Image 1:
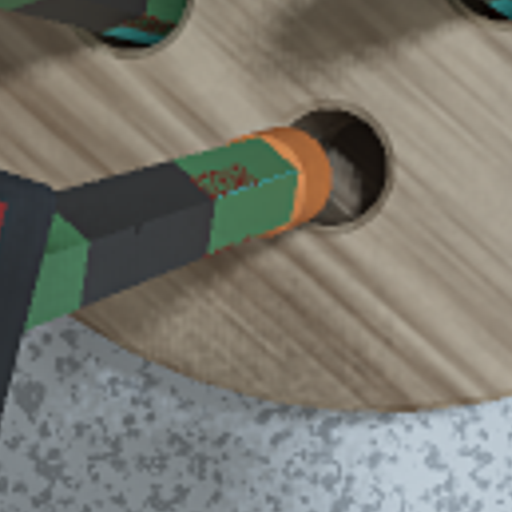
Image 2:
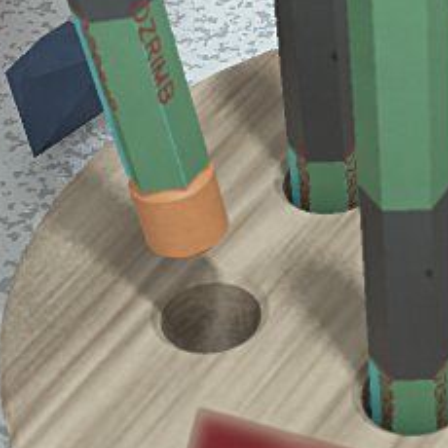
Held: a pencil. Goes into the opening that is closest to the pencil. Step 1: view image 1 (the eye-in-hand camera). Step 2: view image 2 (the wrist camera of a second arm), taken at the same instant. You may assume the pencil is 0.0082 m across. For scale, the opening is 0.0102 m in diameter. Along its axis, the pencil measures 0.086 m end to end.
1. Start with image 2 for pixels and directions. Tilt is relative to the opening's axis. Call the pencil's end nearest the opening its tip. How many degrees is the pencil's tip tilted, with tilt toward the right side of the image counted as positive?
7°

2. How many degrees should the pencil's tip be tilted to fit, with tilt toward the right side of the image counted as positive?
-7°

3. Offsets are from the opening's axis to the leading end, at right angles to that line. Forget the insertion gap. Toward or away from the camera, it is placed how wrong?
Too far away from the camera

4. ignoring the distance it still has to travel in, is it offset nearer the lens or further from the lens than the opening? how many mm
further from the lens, 1 mm

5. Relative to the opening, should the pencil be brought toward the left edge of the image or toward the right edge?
It should be brought toward the right edge.

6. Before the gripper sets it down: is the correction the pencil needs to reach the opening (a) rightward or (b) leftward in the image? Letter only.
a

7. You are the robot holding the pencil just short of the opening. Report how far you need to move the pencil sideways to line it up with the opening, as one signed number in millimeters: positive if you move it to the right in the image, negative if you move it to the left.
+1 mm

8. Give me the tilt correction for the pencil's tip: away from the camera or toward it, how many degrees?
Away from the camera, 5°

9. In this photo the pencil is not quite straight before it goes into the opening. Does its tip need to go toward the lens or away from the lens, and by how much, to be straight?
Away from the lens, 5°
